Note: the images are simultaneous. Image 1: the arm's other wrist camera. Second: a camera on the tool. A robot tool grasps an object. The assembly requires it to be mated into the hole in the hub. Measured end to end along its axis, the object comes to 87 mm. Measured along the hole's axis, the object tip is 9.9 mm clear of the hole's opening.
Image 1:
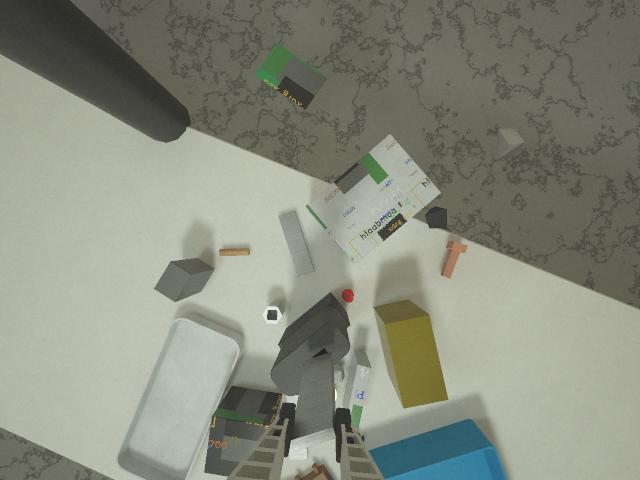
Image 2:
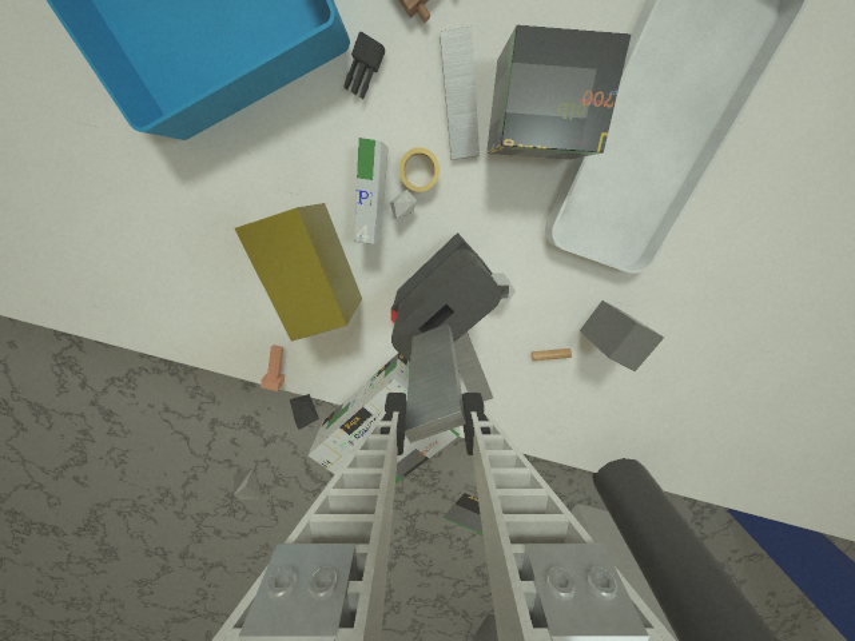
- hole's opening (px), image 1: (316, 359)
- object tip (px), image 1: (319, 359)
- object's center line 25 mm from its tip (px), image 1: (318, 375)
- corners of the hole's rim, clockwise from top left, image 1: (302, 365), (324, 347), (329, 354), (308, 371)
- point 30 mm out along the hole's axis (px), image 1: (314, 377)
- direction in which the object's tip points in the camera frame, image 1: [0.03, 0.00, 1.00]
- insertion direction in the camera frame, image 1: [0.03, 0.00, 1.00]
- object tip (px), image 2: (432, 334)
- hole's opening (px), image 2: (436, 320)
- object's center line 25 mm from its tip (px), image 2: (432, 352)
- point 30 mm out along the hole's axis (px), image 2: (437, 340)
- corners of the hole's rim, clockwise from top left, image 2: (418, 328), (446, 303), (454, 312), (426, 336)
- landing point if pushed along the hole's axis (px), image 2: (432, 327)
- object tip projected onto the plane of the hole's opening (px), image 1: (319, 354)
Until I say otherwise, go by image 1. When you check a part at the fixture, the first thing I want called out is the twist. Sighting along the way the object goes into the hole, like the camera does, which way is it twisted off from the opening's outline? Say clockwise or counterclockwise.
clockwise
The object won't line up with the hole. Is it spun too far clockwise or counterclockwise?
It's spun 20.3° too far clockwise.
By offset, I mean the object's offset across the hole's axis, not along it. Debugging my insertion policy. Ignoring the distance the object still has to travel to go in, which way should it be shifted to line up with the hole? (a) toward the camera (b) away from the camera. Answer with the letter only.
b
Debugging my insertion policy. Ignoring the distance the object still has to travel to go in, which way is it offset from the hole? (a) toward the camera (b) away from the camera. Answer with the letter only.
a
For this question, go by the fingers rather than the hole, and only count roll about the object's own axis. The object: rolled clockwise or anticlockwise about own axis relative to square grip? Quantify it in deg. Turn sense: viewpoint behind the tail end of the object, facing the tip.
23.5 degrees anticlockwise
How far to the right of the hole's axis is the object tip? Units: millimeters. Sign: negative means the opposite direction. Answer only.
3
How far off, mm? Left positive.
-3 mm
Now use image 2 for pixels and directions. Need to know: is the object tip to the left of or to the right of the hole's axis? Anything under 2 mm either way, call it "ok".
left
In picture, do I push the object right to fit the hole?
Yes
